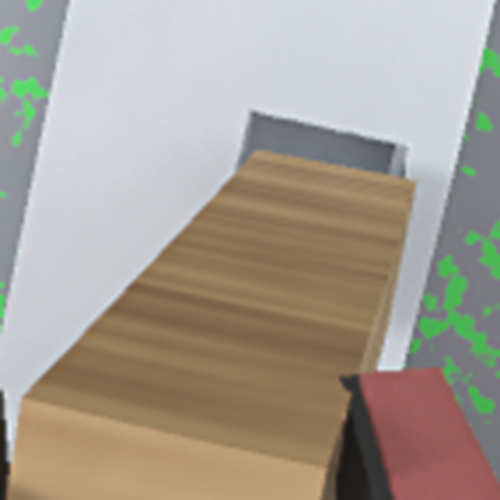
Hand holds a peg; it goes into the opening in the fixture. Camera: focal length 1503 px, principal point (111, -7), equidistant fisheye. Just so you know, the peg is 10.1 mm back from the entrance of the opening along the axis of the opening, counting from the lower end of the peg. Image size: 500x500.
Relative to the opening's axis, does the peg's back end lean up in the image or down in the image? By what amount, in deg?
0°
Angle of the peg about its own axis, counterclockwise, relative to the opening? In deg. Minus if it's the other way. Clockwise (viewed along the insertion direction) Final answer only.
3
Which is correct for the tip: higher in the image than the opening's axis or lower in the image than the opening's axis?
Lower
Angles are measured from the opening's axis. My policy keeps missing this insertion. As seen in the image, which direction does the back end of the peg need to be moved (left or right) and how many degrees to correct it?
Right, 6 degrees
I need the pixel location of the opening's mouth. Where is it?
(311, 206)
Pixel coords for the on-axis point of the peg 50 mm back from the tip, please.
(274, 335)
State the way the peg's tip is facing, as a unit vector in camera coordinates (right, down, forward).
[0.26, -0.07, 0.96]
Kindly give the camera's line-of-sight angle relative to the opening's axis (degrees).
12°
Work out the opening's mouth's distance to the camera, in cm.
24.9 cm
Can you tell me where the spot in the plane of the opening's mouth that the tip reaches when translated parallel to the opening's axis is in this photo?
(322, 229)
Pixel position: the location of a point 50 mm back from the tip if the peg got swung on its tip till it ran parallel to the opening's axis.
(318, 334)
